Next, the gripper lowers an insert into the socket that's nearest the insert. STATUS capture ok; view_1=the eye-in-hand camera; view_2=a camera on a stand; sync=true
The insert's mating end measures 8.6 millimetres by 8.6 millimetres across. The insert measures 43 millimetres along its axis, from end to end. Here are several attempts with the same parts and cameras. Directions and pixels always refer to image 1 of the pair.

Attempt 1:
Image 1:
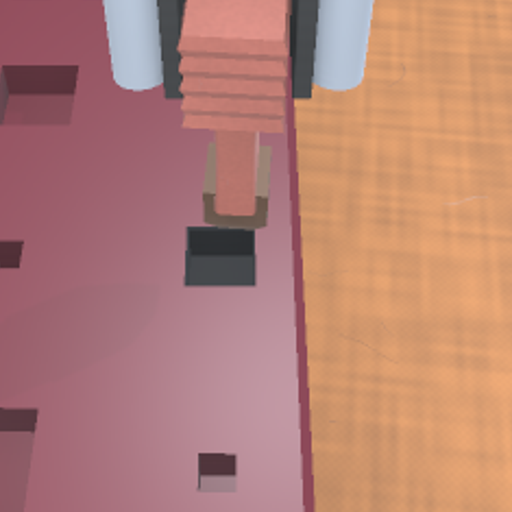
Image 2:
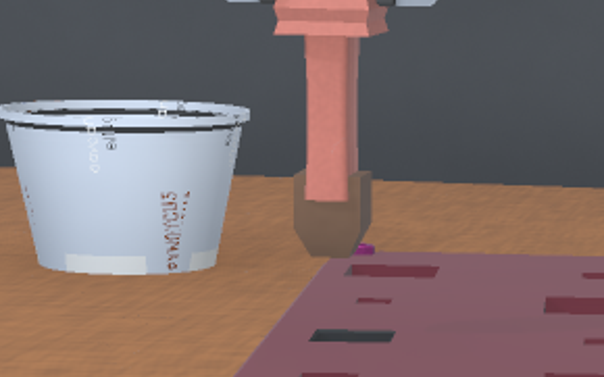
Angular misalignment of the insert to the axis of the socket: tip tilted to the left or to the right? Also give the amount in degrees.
0 deg
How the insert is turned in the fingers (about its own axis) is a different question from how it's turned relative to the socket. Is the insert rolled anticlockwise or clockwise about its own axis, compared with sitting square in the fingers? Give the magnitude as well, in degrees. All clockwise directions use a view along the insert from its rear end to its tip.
Clockwise, 4 deg
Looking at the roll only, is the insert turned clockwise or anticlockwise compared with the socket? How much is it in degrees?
Clockwise, 4 deg
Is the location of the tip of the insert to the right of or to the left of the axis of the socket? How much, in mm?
Right, 3 mm
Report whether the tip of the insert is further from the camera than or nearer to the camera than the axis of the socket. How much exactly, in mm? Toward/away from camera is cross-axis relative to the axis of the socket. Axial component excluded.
0 mm
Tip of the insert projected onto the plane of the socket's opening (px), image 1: [237, 255]

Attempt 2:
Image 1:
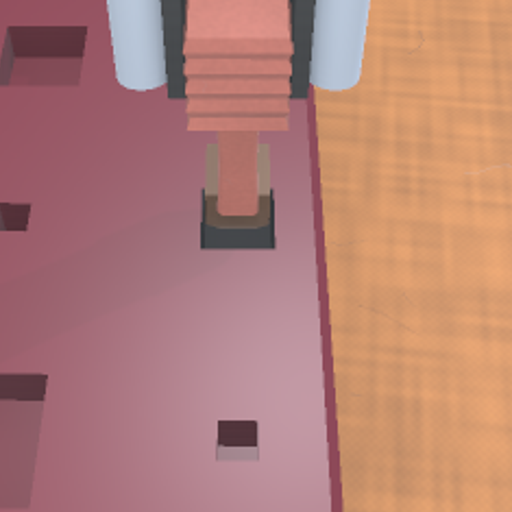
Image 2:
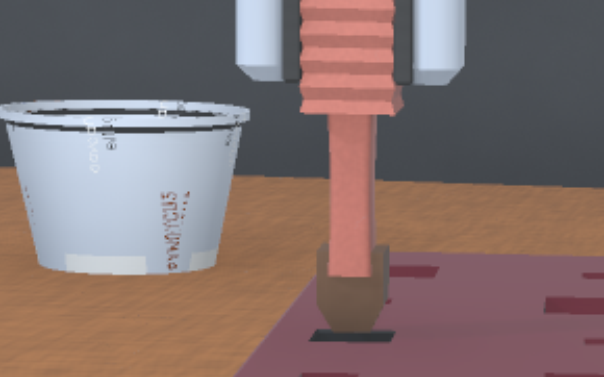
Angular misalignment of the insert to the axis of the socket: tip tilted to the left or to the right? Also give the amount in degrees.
0 deg
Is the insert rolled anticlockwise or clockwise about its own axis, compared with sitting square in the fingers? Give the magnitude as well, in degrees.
0 deg
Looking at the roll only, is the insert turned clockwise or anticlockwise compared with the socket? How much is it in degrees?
0 deg
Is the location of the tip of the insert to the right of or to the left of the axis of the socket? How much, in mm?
0 mm
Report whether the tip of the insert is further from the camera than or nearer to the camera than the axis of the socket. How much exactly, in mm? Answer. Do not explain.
0 mm
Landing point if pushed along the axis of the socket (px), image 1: [237, 218]

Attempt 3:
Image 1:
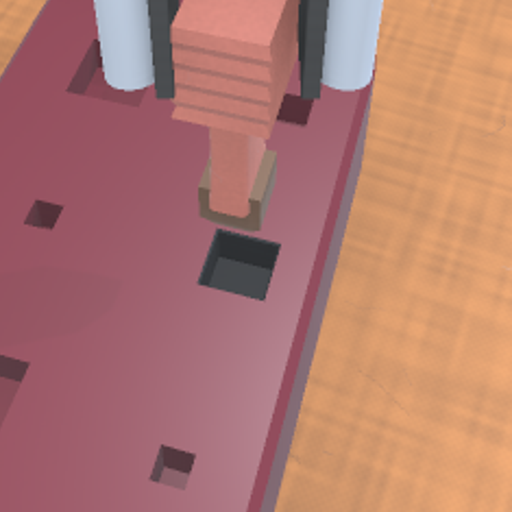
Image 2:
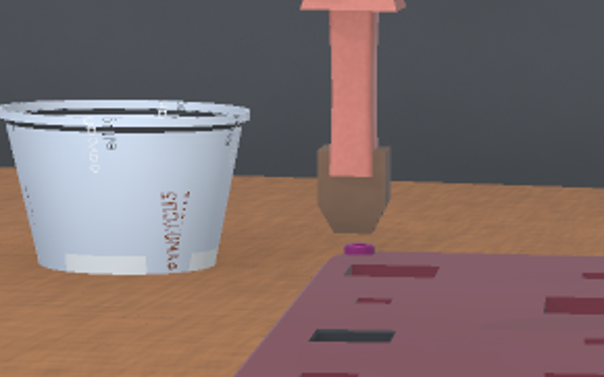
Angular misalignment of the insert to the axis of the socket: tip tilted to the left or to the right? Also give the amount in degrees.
0 deg
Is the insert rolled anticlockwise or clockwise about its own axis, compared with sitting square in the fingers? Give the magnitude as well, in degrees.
Clockwise, 16 deg
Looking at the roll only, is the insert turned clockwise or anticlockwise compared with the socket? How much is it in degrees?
0 deg
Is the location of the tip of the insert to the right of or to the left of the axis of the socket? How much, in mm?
0 mm
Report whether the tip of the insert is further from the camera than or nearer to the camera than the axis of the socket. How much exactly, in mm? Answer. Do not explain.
0 mm
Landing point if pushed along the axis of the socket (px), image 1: [238, 266]

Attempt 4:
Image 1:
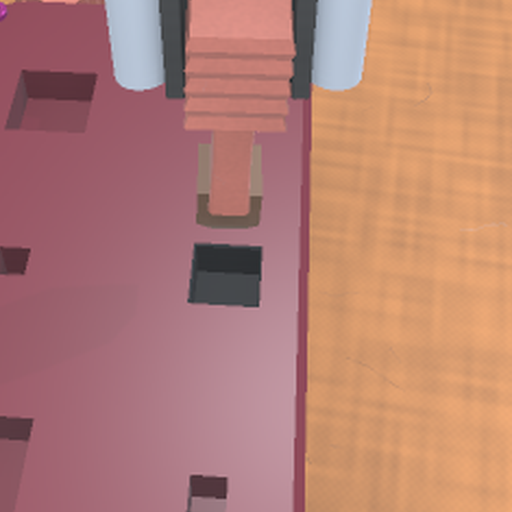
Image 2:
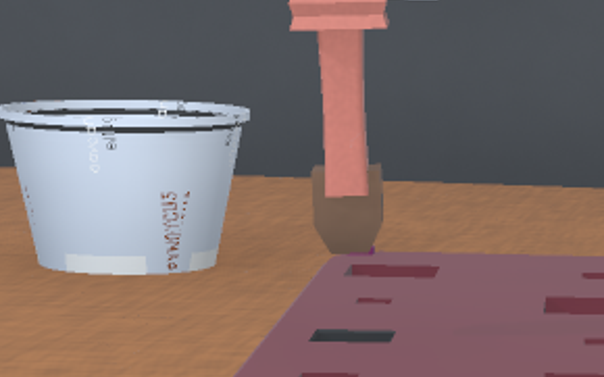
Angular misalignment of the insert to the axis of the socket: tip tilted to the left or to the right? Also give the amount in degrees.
Left, 2 deg
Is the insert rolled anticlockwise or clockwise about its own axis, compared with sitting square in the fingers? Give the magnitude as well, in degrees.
0 deg
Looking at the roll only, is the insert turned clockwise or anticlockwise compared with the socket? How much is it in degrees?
Anticlockwise, 4 deg
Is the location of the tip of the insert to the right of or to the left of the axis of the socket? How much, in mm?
0 mm
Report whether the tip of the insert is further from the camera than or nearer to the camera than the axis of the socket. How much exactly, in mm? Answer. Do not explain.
Further, 3 mm
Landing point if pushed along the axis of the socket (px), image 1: [227, 258]

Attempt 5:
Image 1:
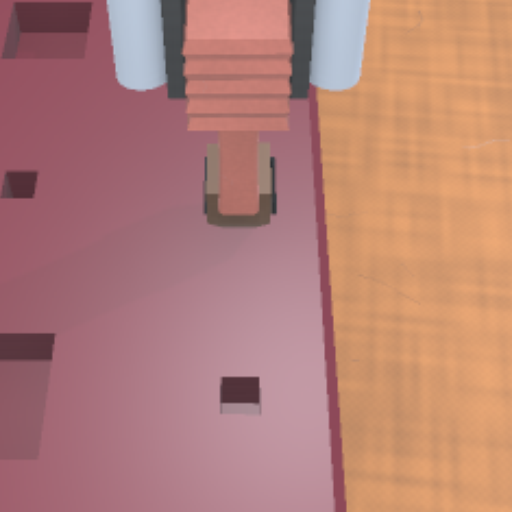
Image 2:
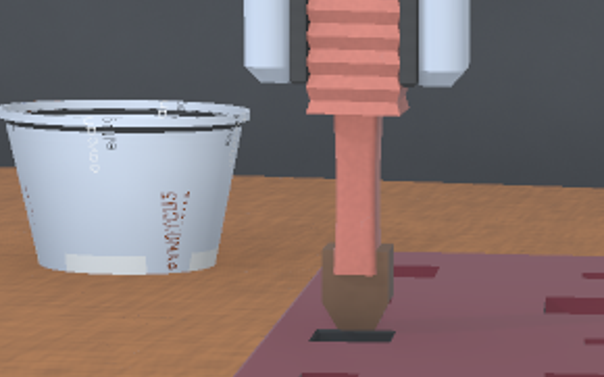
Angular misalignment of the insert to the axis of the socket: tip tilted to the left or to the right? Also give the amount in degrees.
0 deg
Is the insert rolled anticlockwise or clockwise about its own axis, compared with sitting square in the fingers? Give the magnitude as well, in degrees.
0 deg
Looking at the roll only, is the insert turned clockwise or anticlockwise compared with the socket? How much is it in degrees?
0 deg
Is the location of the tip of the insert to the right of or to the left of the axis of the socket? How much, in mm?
0 mm
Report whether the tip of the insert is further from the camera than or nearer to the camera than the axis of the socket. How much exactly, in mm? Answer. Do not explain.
Nearer, 5 mm
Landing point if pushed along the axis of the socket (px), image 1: [238, 214]

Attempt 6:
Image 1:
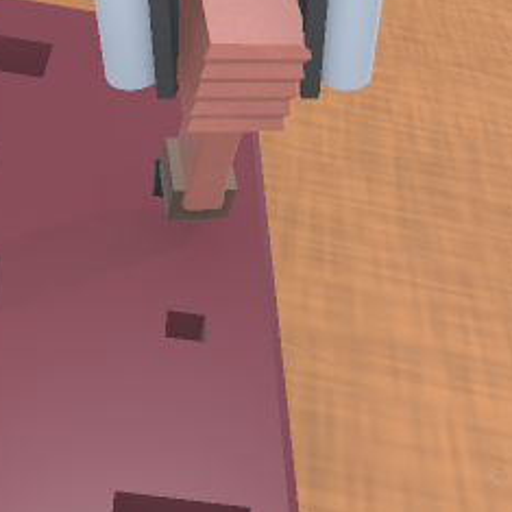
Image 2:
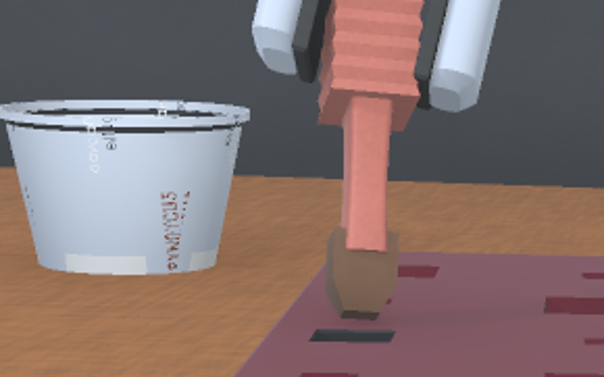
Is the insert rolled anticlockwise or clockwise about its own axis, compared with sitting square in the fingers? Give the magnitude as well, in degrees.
Anticlockwise, 10 deg
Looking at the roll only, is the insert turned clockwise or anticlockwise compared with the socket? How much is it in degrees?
Anticlockwise, 12 deg
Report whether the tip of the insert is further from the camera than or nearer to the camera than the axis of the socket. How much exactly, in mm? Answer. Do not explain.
Nearer, 9 mm
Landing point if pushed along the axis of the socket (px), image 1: [187, 214]
